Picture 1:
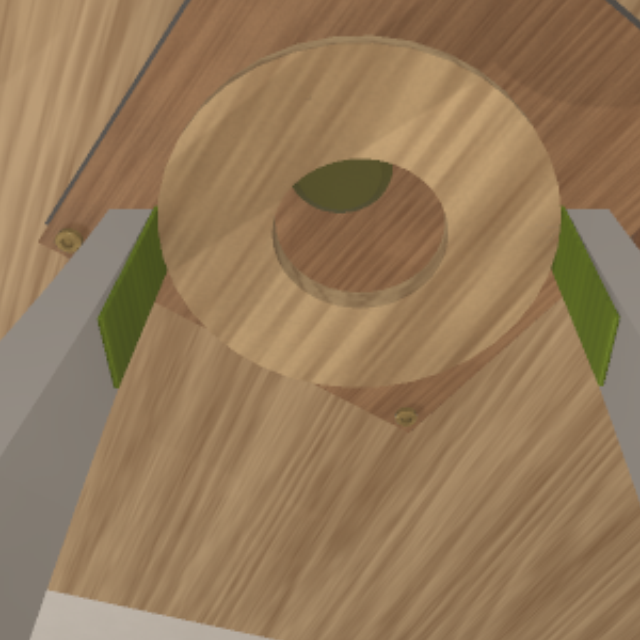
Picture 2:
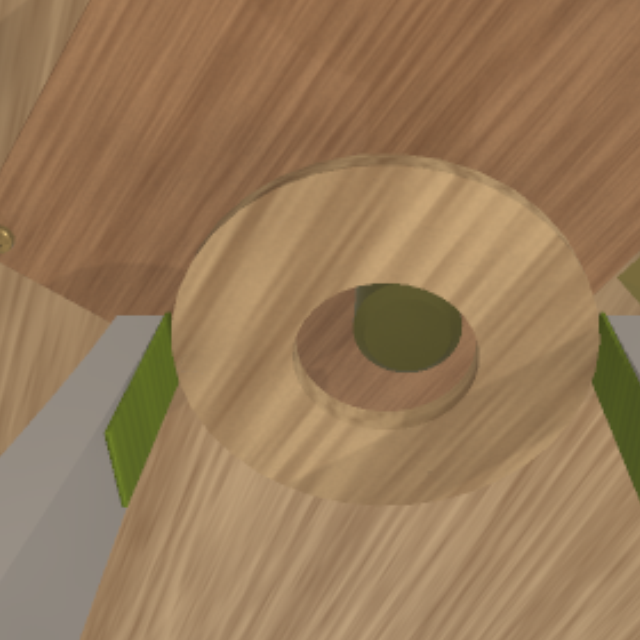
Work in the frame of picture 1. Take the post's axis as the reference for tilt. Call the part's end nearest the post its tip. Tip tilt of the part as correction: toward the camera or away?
As correction, the tip should be tilted 2° toward the camera.
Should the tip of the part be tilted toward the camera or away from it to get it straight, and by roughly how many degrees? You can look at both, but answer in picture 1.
Toward the camera, 2°
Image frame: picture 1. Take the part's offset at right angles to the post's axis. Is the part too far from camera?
Yes
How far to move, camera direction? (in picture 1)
4 mm toward the camera.
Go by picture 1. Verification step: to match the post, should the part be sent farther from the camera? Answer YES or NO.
NO
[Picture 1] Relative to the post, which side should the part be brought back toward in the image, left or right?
Left
